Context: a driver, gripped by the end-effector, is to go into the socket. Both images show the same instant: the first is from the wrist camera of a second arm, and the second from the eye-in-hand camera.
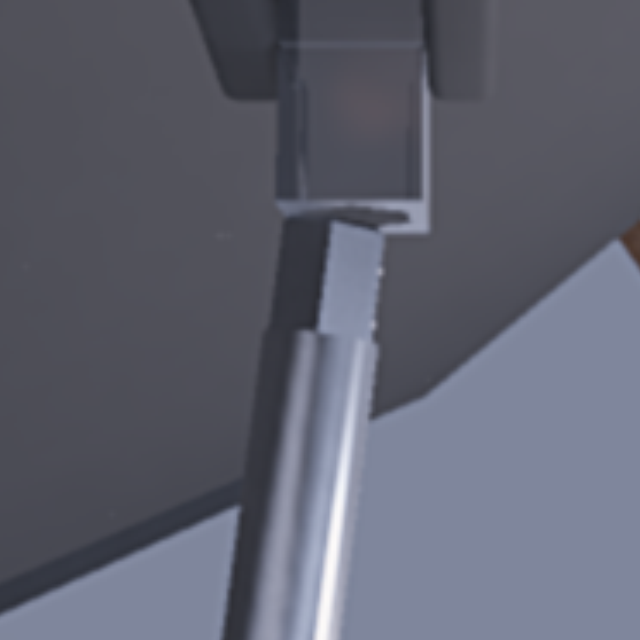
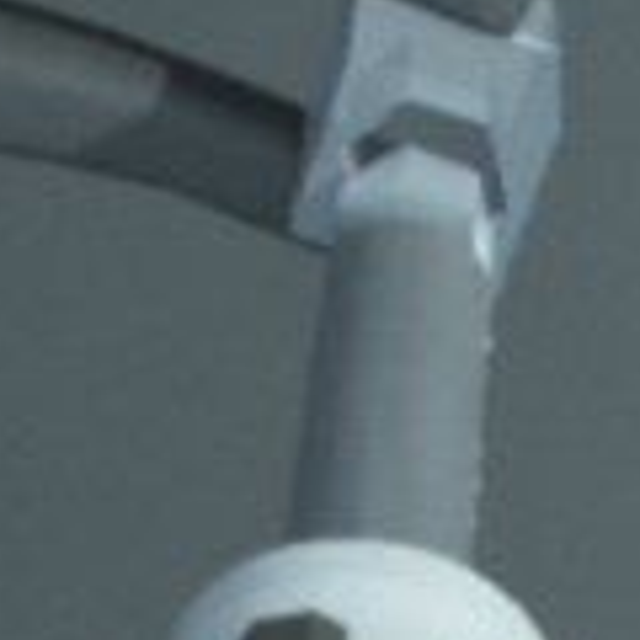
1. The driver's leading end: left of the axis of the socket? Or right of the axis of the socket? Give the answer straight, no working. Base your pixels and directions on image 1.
left

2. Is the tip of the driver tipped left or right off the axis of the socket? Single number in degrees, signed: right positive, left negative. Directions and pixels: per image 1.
6.9

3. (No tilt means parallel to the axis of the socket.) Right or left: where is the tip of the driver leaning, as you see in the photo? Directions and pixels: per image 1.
right

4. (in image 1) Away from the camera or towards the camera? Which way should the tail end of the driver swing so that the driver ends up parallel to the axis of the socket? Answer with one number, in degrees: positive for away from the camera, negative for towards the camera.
-0.9
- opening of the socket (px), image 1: [356, 217]
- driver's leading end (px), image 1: [335, 225]
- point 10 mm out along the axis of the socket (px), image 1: [355, 331]
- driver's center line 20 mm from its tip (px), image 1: [305, 452]
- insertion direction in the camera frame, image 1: [0.00, -1.00, 0.09]
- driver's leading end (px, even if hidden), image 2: [416, 211]
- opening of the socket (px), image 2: [424, 180]
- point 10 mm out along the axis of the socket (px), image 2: [420, 244]
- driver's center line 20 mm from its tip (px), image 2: [396, 384]
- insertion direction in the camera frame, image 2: [0.02, -0.55, 0.83]
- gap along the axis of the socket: 0.06 cm
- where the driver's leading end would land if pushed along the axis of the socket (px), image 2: [416, 207]
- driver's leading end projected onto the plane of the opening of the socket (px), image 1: [335, 217]

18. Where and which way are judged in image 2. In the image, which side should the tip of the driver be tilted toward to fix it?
Left

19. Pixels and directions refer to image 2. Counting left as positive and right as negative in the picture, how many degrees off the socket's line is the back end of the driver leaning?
1.7°

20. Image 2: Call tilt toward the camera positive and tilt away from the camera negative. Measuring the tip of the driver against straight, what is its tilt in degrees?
+6.8°

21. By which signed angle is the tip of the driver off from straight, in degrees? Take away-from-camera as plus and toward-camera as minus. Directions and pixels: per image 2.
-6.8°
